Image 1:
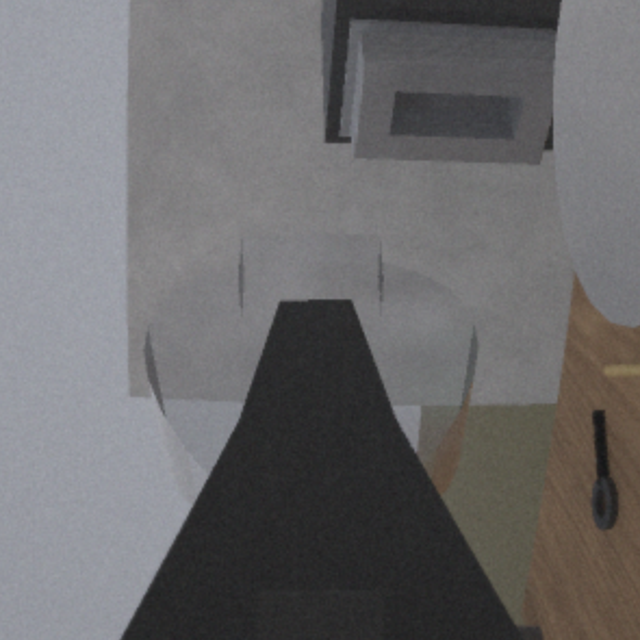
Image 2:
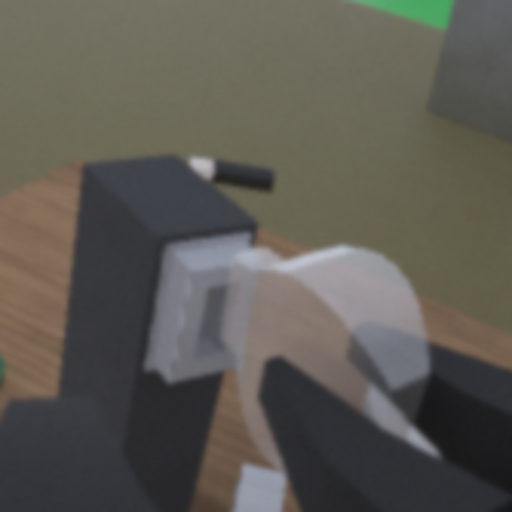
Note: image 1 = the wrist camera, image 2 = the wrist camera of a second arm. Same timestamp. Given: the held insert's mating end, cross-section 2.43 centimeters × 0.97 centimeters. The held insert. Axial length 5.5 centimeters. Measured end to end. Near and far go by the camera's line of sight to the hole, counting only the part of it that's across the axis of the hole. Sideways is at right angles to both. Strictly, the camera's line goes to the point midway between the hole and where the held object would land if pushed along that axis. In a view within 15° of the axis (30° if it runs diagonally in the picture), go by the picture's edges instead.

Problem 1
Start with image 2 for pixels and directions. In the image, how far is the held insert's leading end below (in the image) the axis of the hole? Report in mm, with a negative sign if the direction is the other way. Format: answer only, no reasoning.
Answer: -10.2
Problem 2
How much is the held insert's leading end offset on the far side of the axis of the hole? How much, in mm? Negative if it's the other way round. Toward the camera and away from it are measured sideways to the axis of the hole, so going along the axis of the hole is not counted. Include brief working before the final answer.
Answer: Image 2: tip at (240, 292), hole at (216, 322)
Image 1: tip at (310, 254), hole at (457, 116)
Let g be the gap along the axis, d the offset away from image 2's camera, and s the offset downward in image 2
s ≈ -10.2 mm
In image 2 it looks -1.0 mm out along the axis: 0.76 g + 0.65 d + 0.02 s = -1.0
In image 1 it looks 18.8 mm out along the axis: 0.63 g - 0.36 d + 0.68 s = 18.8
Solving: g = 24.1 mm, d = -29.4 mm
Final answer: -29.4
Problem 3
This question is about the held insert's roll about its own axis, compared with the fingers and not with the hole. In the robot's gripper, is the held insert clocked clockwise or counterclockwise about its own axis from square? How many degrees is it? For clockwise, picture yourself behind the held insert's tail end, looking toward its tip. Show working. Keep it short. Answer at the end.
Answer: Across its tip, its midline runs from (234, 330) to (247, 251)
Square in the fingers, that would run from (234, 330) to (247, 251)
So it's rolled about 0°
Final answer: 0°
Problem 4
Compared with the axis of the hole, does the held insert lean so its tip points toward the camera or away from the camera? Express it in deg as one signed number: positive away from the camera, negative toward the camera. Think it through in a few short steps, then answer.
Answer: If it were straight, the held insert would be seen about 49° from end-on
It's seen about 52° from end-on
Its tail end leans 52 - 49 = 3° away from the camera, so its tip points toward the camera
Final answer: -3
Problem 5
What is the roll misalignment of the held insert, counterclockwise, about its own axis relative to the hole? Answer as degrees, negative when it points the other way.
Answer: 4
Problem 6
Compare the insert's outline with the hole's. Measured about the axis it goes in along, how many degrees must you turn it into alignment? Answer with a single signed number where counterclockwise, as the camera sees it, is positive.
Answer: -4 degrees
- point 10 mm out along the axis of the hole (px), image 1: (464, 150)
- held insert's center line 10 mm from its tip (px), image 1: (311, 292)
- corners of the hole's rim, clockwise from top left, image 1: (395, 91), (525, 97), (515, 139), (389, 135)
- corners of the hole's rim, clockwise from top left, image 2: (208, 287), (239, 282), (223, 354), (192, 361)
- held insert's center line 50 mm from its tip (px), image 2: (382, 411)
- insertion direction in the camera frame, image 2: [-0.41, -0.57, 0.72]
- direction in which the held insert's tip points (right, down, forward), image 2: [-0.48, -0.54, 0.69]
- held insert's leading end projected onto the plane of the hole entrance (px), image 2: (190, 244)
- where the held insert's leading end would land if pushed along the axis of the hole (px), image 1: (309, 165)
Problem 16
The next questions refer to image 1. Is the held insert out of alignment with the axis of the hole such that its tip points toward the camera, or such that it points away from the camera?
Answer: away
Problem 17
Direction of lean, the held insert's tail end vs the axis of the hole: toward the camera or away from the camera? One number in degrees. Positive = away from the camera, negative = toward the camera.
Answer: -5
